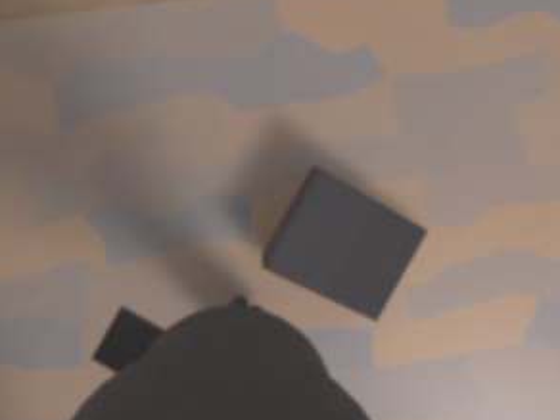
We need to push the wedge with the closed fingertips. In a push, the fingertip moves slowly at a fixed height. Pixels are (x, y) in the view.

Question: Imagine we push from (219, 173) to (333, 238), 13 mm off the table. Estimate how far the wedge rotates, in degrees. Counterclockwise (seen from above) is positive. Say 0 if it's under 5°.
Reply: 0
